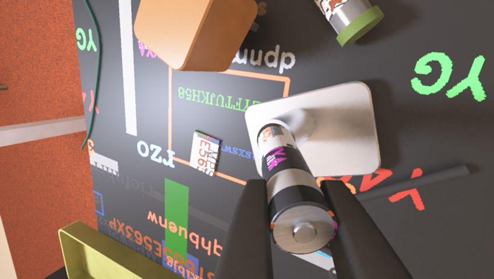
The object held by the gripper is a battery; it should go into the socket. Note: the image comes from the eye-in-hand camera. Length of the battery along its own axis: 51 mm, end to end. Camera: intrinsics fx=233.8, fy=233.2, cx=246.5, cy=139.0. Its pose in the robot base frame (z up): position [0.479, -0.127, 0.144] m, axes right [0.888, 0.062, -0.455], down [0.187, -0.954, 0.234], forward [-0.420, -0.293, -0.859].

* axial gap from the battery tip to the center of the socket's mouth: 6.6 mm
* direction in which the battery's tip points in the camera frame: [-0.01, -0.37, 0.93]
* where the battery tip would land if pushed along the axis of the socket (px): [280, 138]

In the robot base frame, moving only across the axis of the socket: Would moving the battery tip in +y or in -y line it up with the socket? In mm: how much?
2.1 mm -y

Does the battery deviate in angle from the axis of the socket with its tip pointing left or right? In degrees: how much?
27° left

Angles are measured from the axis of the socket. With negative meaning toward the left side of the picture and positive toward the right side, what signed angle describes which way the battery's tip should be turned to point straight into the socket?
+27°
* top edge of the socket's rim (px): [274, 122]

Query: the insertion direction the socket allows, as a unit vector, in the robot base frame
[0.00, 0.00, -1.00]
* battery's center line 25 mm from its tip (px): [284, 172]
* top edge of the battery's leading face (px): [276, 125]

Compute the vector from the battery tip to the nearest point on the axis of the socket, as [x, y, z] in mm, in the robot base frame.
[-3.0, -2.1, 0.0]

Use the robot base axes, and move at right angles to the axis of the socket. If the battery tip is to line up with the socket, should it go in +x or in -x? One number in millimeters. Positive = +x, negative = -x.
-3.0
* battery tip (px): [275, 141]
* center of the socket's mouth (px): [273, 141]
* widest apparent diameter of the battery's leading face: 35 px
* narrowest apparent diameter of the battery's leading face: 32 px

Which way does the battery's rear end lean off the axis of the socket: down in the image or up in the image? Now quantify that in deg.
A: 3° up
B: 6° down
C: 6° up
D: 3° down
B

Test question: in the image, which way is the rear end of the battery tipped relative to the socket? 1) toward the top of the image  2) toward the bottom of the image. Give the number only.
2

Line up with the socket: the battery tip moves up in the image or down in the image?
down
